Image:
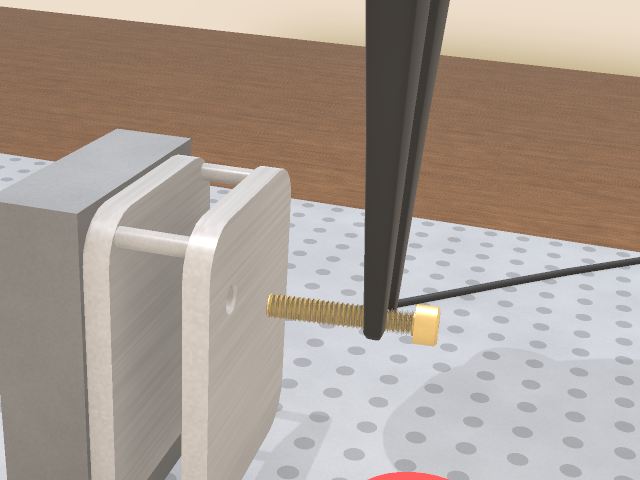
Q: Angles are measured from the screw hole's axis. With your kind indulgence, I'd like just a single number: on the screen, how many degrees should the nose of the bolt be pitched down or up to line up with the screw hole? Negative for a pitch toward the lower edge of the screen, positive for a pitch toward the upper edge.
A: +2°
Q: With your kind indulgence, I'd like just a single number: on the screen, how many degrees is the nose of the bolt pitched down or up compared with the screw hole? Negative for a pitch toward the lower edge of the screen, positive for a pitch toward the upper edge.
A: -2°
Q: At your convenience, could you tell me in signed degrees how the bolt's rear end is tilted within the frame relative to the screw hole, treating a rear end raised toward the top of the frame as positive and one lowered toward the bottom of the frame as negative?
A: +2°
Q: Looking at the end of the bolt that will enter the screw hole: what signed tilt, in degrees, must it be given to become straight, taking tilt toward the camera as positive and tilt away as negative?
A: -4°
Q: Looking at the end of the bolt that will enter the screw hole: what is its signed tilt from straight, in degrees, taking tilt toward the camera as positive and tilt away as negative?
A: 4°
